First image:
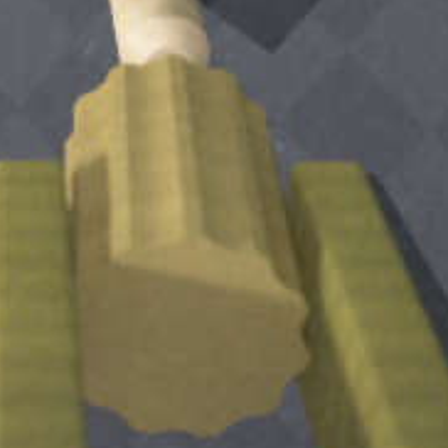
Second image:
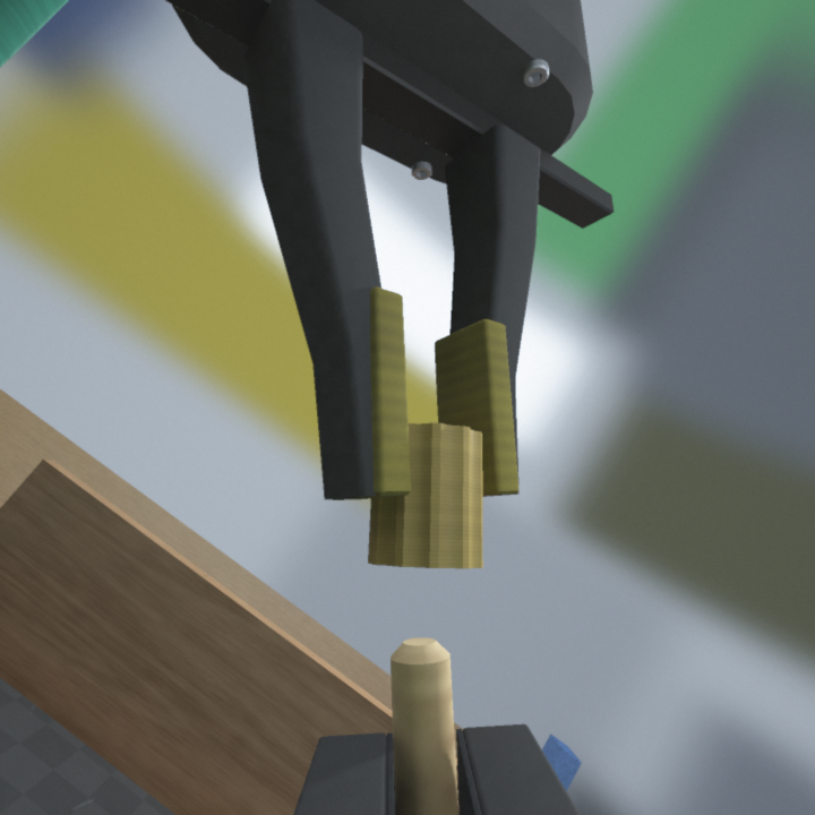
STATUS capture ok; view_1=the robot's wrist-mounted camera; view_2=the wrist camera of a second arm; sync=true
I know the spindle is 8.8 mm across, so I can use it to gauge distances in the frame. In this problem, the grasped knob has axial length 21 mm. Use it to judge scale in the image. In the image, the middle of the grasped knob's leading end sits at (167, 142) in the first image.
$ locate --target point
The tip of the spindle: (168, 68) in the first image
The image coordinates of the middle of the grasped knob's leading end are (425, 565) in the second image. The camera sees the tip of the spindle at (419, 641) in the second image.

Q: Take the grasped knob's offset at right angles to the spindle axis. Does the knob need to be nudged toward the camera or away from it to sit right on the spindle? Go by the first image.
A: Away from it

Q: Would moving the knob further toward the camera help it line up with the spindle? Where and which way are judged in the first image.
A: No

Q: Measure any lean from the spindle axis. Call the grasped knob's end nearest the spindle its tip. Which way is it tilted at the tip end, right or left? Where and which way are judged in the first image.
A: right

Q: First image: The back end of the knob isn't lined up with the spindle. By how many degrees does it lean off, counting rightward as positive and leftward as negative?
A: -5°

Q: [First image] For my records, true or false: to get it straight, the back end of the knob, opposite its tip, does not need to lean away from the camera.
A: False

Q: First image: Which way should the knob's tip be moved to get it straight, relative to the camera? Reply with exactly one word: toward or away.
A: toward
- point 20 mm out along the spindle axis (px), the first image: (204, 224)
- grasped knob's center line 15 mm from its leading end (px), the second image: (427, 468)
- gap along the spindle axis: 10.8 mm
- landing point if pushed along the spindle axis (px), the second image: (428, 639)
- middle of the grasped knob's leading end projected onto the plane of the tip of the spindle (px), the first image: (151, 66)

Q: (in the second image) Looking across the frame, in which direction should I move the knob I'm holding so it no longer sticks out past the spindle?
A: To the left.
